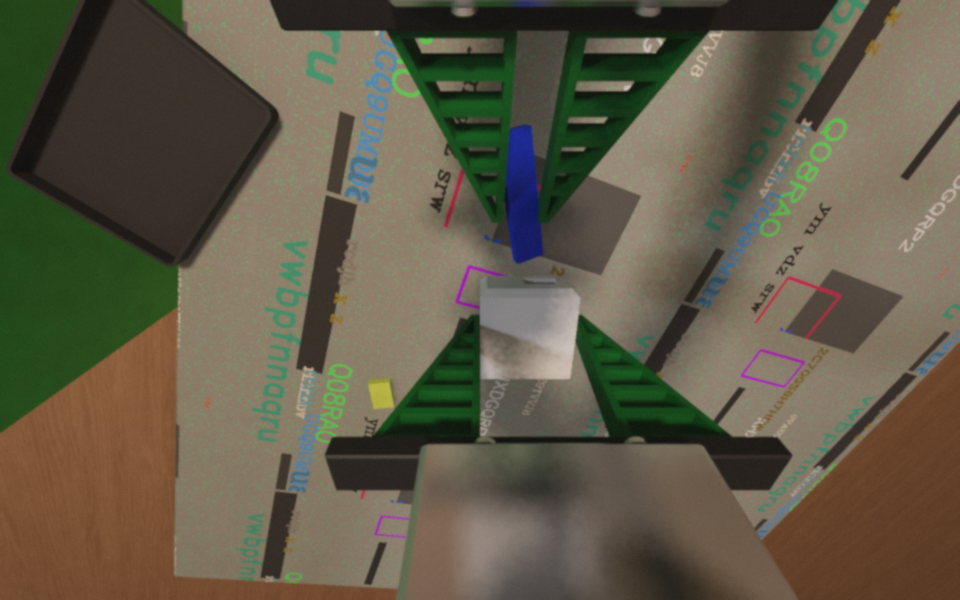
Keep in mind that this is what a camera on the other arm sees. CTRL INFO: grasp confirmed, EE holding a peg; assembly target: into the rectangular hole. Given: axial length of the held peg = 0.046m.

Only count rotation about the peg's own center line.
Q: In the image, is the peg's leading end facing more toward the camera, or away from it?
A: Away
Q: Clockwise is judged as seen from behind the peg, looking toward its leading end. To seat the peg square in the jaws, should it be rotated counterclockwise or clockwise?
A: Clockwise
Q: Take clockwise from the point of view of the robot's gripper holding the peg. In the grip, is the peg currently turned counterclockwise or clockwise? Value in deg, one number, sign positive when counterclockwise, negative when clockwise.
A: +21
